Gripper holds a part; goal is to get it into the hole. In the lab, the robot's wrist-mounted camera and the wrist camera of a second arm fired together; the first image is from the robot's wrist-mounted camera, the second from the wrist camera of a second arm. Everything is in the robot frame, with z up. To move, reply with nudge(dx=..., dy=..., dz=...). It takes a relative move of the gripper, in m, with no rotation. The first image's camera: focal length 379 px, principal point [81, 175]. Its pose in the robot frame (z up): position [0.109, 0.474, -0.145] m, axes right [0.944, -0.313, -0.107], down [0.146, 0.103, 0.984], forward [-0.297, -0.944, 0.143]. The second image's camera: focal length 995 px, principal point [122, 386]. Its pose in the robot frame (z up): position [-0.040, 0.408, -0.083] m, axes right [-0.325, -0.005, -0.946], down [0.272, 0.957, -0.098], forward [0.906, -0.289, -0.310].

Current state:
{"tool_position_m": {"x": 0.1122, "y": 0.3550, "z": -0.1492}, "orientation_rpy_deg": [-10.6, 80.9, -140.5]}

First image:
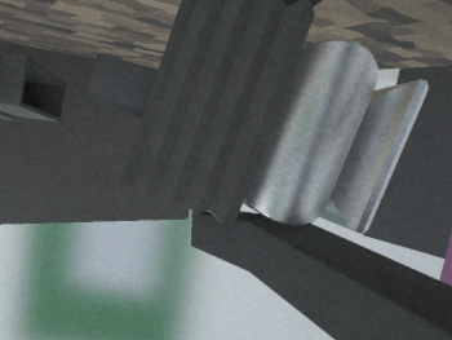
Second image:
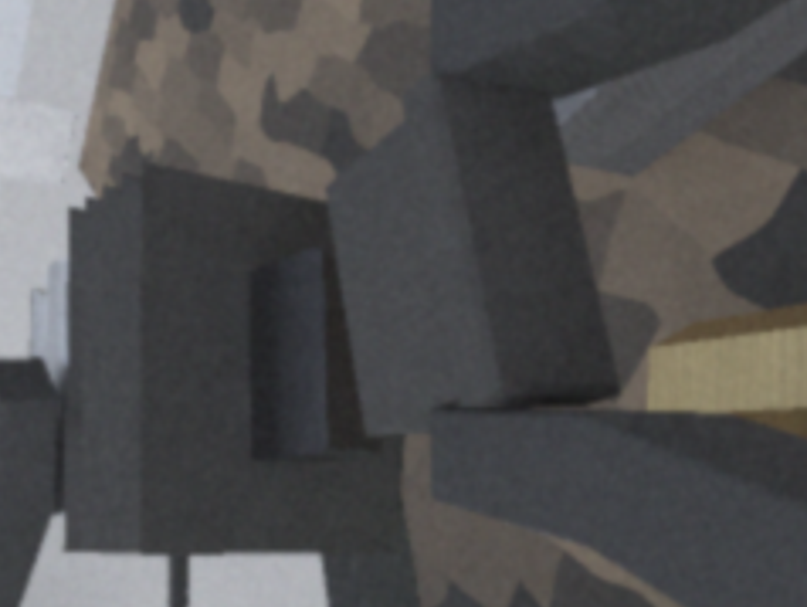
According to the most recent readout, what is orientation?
[-10.6, 80.9, -140.5]
